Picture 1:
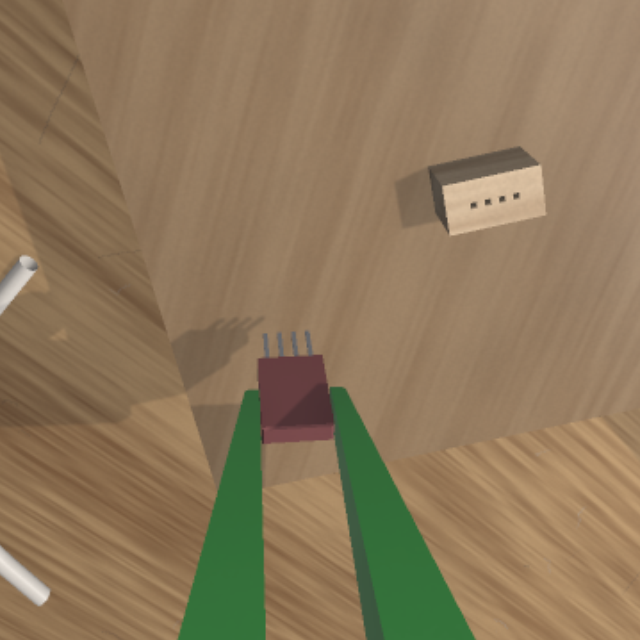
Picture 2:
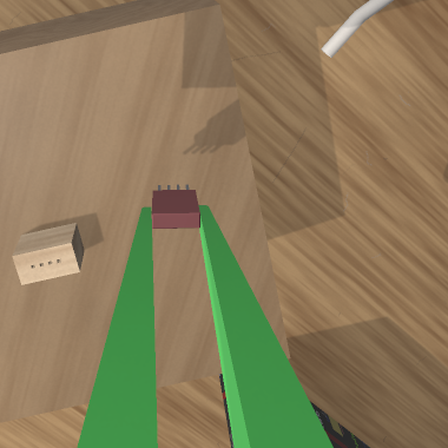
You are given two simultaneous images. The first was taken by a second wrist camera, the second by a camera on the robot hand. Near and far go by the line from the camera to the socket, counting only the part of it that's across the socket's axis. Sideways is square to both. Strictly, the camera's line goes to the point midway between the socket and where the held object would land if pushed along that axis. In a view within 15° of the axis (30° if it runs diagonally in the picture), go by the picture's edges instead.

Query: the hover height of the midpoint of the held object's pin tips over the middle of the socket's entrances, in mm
1.8 mm
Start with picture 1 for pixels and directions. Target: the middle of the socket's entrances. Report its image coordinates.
[494, 200]
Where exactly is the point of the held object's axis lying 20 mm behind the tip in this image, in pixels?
[297, 425]
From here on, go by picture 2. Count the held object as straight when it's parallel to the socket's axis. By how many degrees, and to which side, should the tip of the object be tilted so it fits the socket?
3° to the left
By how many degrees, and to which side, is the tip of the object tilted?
3° to the right
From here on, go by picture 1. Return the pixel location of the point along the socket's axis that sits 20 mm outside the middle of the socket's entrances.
[541, 255]
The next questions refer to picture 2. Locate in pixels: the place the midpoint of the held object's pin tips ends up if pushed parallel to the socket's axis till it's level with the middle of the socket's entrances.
[173, 182]
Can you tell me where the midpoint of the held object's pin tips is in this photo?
[173, 186]
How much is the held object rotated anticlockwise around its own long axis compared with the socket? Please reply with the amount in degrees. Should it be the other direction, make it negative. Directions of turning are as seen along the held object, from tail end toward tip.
-12
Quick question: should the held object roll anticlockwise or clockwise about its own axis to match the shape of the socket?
anticlockwise
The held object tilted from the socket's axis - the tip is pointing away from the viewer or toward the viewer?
away
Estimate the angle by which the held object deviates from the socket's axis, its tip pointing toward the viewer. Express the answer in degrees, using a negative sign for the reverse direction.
-9
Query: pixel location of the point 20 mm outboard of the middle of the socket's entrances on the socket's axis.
[28, 320]
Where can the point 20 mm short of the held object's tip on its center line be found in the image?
[175, 218]
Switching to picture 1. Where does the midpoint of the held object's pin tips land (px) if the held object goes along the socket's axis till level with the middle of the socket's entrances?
[285, 327]
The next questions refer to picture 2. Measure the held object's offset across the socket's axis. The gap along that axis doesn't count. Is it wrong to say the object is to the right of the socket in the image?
No
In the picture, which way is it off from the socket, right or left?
right
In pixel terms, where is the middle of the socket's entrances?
[46, 264]
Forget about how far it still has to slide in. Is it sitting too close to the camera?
Yes
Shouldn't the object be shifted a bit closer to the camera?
No
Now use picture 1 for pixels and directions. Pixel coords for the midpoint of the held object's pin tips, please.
[286, 333]
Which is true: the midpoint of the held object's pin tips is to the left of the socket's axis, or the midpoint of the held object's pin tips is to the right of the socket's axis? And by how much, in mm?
left, 43.2 mm
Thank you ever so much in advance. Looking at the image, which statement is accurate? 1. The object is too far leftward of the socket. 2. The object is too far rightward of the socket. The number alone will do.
1
